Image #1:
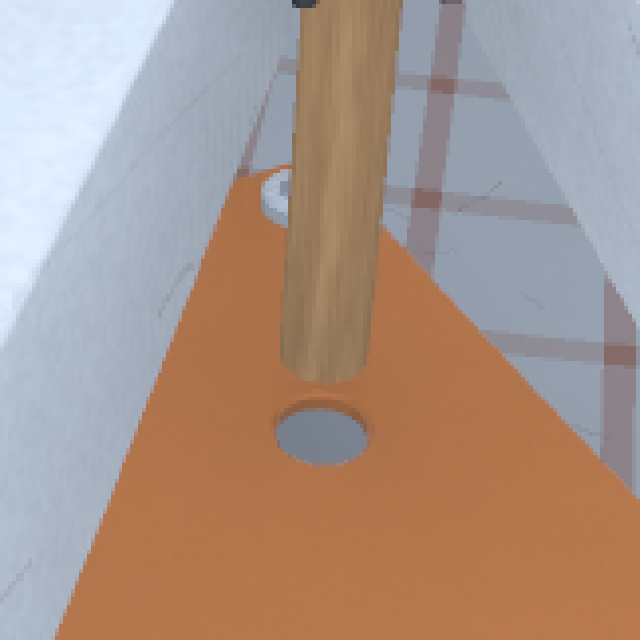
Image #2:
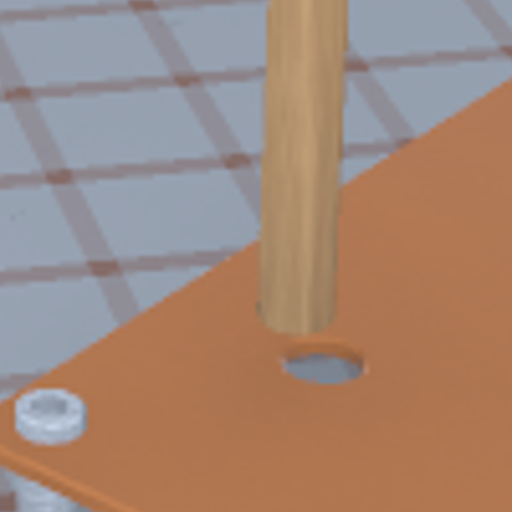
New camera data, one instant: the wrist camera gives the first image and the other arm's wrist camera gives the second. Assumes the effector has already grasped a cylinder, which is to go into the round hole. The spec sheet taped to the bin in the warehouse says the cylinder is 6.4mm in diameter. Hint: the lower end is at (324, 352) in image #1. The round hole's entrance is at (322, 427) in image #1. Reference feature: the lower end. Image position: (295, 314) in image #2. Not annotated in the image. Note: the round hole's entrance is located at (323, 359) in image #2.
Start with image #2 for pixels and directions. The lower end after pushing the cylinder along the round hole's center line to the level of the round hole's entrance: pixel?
(292, 366)
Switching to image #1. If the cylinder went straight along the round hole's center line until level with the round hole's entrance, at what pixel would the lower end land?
(320, 399)
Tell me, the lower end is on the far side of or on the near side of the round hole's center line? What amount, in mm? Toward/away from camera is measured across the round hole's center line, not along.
2.9 mm to the far side
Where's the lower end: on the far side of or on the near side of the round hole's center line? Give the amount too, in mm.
2.9 mm to the far side
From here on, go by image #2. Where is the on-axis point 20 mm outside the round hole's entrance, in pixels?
(337, 149)
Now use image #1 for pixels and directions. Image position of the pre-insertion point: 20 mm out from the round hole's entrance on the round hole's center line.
(341, 230)
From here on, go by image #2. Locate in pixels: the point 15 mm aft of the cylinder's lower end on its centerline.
(302, 156)
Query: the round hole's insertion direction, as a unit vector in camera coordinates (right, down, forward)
[0.00, 0.91, 0.42]
